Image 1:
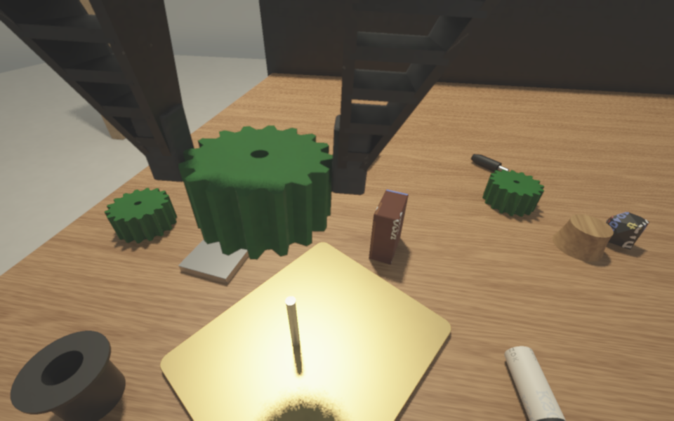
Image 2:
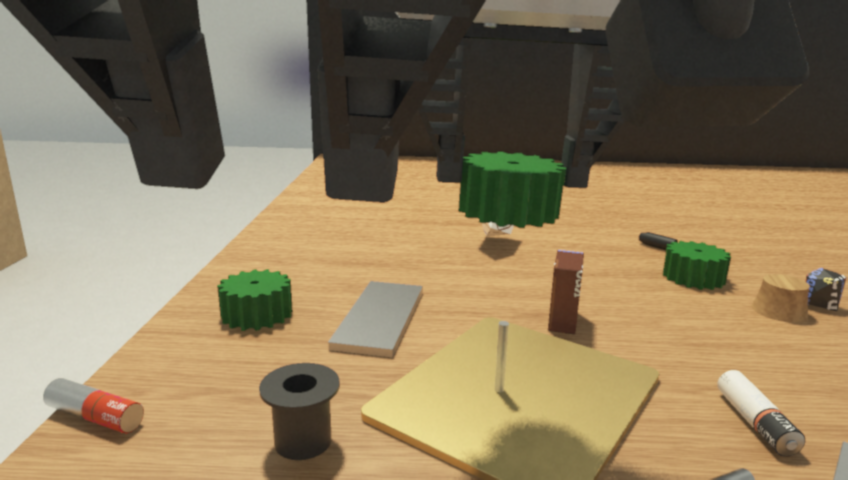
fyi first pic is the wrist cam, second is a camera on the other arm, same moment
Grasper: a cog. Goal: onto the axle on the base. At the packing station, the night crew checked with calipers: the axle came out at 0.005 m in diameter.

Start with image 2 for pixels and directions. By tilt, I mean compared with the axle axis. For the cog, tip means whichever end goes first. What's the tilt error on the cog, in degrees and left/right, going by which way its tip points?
2° left
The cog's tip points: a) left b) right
a
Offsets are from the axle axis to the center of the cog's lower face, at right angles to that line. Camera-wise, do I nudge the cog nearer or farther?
farther
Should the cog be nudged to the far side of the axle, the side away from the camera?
Yes
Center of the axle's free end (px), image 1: (290, 300)
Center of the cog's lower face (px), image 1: (266, 212)
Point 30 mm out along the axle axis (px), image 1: (284, 257)
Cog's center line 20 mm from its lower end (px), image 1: (260, 162)
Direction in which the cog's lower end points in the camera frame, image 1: [-0.05, 0.79, 0.61]
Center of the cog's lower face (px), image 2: (508, 212)
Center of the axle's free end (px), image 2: (503, 323)
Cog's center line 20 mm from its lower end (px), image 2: (512, 169)
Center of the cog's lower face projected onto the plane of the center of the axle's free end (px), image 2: (500, 328)
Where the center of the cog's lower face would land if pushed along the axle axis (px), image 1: (282, 309)
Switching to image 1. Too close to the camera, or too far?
Too close.
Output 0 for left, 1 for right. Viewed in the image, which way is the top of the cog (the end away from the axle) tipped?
1
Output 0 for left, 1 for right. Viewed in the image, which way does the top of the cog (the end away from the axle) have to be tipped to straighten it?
0
